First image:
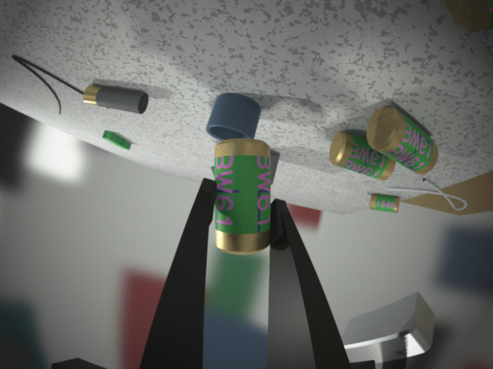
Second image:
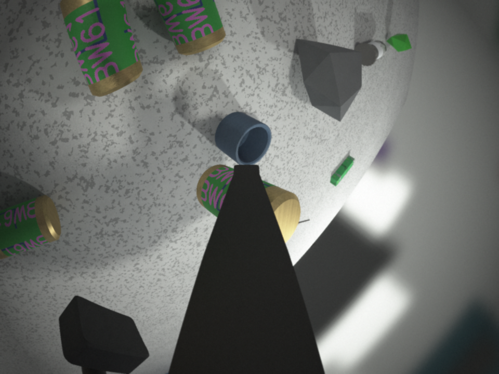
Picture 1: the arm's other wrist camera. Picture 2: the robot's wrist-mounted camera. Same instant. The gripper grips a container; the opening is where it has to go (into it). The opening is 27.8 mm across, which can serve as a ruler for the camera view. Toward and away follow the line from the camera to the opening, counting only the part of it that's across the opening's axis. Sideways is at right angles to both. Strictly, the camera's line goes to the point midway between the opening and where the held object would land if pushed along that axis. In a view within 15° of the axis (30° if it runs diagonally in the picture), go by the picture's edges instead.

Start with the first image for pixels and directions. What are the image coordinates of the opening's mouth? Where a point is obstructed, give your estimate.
(229,136)

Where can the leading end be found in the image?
(242,143)

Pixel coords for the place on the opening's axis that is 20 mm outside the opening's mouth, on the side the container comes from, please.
(221,164)

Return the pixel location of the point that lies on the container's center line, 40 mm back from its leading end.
(242,229)

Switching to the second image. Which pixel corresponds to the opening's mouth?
(254,146)

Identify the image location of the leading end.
(215,186)

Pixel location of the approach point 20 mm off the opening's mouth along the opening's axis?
(275,159)

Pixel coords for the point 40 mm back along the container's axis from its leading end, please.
(268,216)

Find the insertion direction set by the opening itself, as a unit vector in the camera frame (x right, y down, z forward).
[-0.64, -0.54, 0.55]

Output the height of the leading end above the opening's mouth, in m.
0.0159 m

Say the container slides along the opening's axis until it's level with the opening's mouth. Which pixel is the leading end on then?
(200,171)

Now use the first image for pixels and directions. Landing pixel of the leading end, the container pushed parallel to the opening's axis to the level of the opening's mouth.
(250,113)

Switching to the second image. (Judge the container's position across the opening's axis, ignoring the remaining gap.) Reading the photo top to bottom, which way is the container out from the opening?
Toward the bottom

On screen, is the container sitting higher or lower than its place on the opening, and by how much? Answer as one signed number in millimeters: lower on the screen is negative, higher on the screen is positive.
-34.2 mm

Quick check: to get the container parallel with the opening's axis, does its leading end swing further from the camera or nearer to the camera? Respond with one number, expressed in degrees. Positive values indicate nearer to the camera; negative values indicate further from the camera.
11

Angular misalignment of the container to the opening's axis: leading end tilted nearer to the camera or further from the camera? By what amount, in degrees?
further, 11 degrees

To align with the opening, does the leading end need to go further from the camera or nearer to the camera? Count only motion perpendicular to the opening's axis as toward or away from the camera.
further

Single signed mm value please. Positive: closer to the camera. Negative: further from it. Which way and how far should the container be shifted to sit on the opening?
-25.7

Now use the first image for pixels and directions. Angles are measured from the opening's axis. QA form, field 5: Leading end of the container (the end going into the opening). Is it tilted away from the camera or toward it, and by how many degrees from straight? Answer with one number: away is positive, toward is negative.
-6°

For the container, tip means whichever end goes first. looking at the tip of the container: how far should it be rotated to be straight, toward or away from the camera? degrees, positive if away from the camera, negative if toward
+6°
